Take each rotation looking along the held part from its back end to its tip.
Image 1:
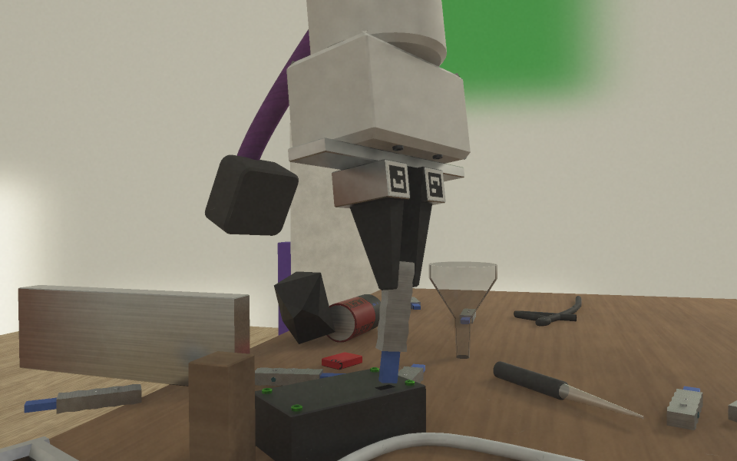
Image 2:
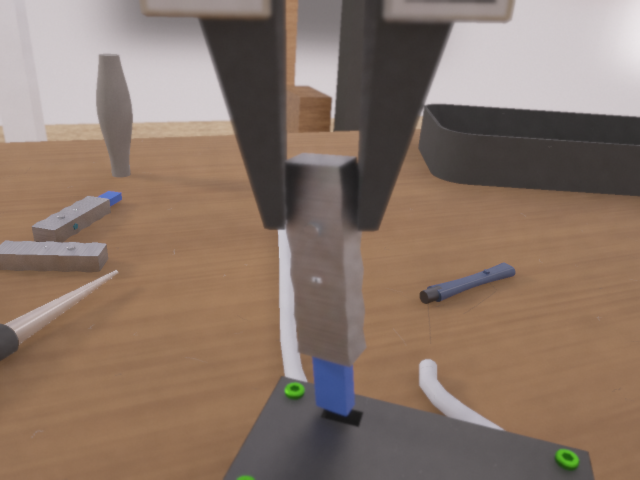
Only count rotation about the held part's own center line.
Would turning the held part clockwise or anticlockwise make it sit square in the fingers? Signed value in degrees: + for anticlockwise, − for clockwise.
30
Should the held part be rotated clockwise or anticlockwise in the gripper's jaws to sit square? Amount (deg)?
30 degrees anticlockwise
